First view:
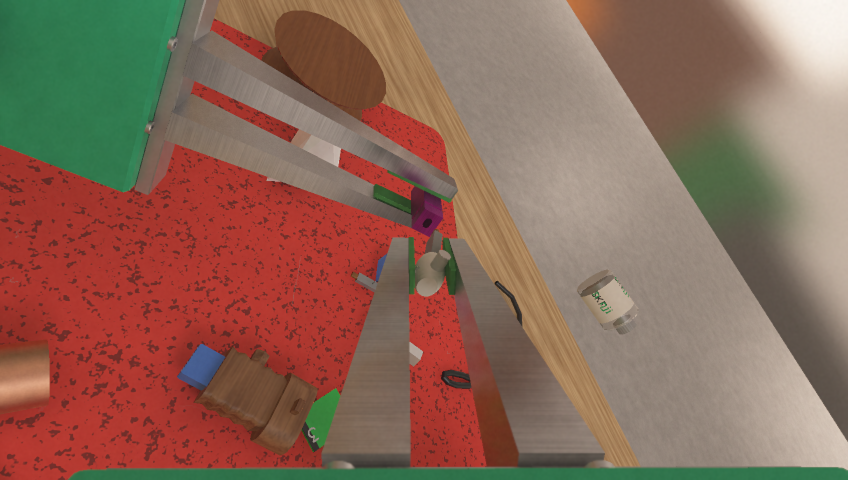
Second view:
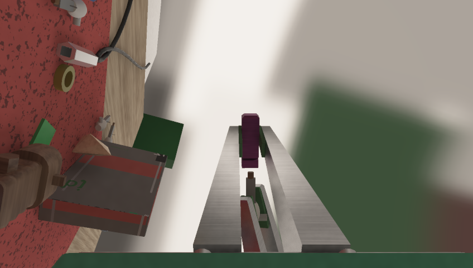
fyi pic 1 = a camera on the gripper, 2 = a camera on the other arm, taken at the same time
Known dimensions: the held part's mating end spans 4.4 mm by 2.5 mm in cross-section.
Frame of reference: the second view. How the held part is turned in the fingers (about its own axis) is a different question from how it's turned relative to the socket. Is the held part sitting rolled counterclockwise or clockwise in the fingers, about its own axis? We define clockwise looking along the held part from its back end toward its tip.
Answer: Clockwise
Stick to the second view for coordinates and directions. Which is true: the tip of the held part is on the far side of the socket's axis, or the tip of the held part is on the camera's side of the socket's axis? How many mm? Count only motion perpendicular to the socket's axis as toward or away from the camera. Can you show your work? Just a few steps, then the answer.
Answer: The second view: tip at [250, 171], socket at [249, 165]
The first view: tip at [435, 232], socket at [427, 223]
Let g be the gap along the axis, d the offset away from the second view's camera, and s the offset to the right in the second view
s ≈ 0.8 mm
In the second view it looks 4.6 mm out along the axis: 0.91 g - 0.42 d = 4.6
In the first view it looks 3.1 mm across the axis (right is positive): 0.86 d + 0.5 s = 3.1
Solving: g = 6.5 mm, d = 3.1 mm
=> Far side, 3.1 mm
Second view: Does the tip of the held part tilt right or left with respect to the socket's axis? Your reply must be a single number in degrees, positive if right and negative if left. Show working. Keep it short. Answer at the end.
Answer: Tip at [250, 171]
10 mm back along its center line: [250, 185]
If it were straight, that would be at [250, 184]
The difference has a component of 0.3 px right
At about 1.4 px/mm, that's 0.3 / 1.4 = 0.2 mm
Its back end leans asin(0.2 / 10) = 1° that way, so its tip points left
=> -1
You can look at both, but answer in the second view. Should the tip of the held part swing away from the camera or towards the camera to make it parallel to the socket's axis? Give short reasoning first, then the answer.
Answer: Tip at [250, 171]
10 mm back along its center line: [250, 185]
If it were straight, that would be at [250, 184]
The difference has a component of 1.0 px towards the camera
At about 0.69 px/mm, that's 1.0 / 0.69 = 1.4 mm
Its back end leans asin(1.4 / 10) = 8° that way, so its tip points away from the camera
=> Towards
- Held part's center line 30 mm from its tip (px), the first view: [429, 271]
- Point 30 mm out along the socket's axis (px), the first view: [429, 265]
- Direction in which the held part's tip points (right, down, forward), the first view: [0.09, -0.48, 0.87]
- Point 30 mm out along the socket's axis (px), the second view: [249, 203]
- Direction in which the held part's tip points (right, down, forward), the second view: [-0.01, -0.99, -0.16]
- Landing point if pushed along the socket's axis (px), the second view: [250, 163]
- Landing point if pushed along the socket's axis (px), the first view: [434, 224]
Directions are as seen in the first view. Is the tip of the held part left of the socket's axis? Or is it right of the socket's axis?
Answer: Right
